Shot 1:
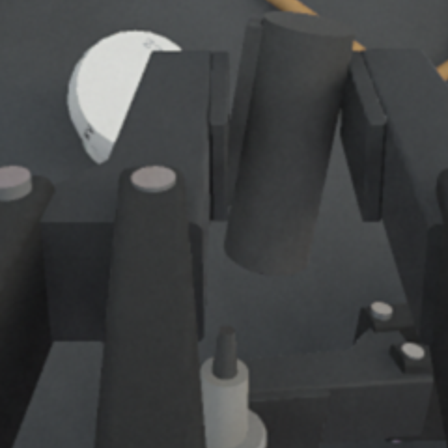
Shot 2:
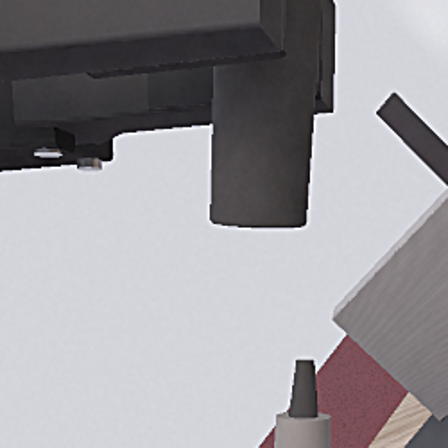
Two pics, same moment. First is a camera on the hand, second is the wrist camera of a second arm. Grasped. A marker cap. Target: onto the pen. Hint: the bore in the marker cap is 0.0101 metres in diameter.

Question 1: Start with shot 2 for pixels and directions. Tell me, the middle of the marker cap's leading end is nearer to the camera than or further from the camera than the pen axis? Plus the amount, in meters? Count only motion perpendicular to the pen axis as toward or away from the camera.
nearer, 0.0035 m
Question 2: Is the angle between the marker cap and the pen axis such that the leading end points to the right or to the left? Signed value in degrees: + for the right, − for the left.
-2.0
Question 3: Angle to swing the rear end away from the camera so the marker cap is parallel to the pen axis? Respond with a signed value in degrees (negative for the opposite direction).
7.1
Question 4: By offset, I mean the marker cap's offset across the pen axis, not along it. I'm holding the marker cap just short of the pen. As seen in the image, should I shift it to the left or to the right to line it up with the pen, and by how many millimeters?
To the right, 7.4 mm
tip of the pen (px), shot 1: (226, 330)
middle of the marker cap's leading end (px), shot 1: (265, 254)
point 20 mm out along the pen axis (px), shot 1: (232, 228)
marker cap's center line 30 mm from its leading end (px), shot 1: (299, 75)
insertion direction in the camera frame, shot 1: [-0.03, 0.95, 0.32]
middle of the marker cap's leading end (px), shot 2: (258, 223)
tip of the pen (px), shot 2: (305, 359)
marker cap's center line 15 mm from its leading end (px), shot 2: (263, 104)
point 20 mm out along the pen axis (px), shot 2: (310, 218)
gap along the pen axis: 0.0191 m
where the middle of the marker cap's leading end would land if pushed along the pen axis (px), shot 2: (255, 362)
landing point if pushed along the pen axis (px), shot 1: (258, 355)
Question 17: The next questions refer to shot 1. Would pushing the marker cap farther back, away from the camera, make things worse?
No
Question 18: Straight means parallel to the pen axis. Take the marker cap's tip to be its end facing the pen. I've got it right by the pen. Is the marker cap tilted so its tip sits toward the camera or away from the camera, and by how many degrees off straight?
Tip toward the camera, 4.0°
